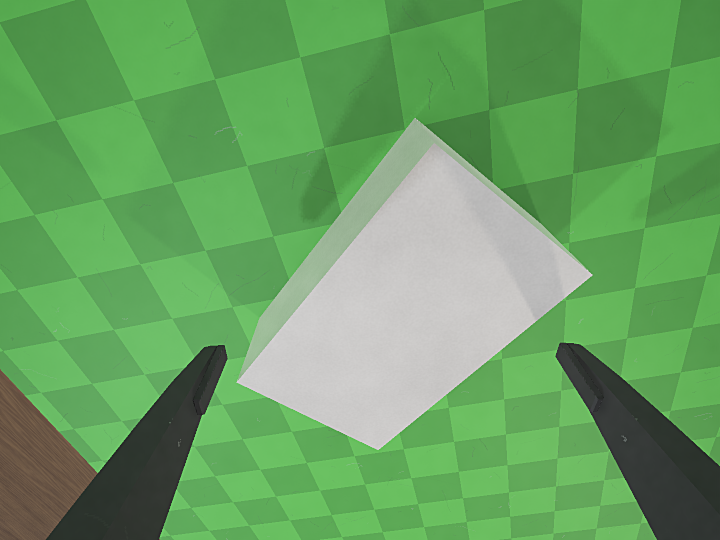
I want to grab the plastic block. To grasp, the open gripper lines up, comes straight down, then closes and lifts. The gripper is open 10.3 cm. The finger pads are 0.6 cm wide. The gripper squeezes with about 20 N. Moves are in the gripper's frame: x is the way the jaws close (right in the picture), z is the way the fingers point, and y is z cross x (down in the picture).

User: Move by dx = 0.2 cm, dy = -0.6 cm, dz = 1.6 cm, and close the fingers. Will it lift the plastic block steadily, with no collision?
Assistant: Yes.

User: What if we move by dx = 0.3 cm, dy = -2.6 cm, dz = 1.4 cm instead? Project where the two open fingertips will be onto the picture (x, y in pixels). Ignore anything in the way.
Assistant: (235, 258) and (568, 255)

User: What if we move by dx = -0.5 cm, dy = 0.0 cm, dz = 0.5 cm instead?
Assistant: (215, 340) and (532, 338)
